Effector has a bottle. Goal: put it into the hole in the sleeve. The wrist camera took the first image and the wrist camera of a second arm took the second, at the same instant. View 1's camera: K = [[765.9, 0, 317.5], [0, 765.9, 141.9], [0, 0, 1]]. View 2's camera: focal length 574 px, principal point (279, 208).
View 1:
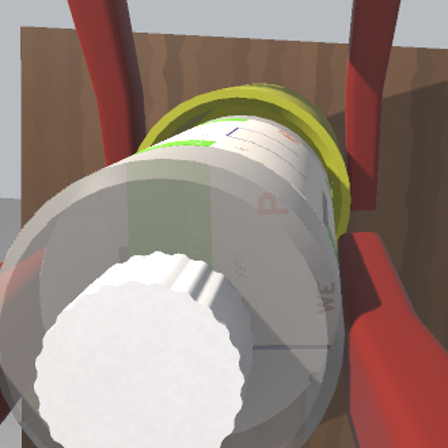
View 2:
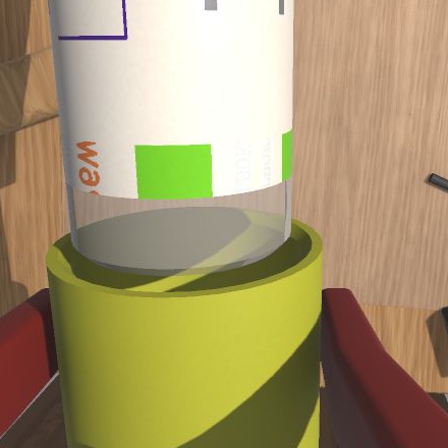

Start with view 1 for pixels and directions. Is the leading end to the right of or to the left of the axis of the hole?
right

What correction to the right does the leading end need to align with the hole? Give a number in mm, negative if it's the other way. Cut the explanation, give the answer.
-0.9
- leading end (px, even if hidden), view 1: (242, 204)
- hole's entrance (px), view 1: (238, 200)
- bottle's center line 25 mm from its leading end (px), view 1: (230, 225)
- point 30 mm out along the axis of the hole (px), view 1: (223, 226)
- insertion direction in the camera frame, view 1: [0.00, -0.09, 1.00]
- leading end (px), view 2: (184, 239)
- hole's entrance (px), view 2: (188, 241)
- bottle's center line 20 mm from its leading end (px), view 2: (180, 138)
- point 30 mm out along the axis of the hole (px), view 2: (181, 85)
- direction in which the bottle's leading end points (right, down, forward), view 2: [0.00, 0.96, 0.27]
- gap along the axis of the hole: 0.3 mm
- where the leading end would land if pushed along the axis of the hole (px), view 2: (184, 240)
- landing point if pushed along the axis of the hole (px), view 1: (242, 203)

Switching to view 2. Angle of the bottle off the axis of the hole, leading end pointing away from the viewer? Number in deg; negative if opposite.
0

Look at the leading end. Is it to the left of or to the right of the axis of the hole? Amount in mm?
0.8 mm left
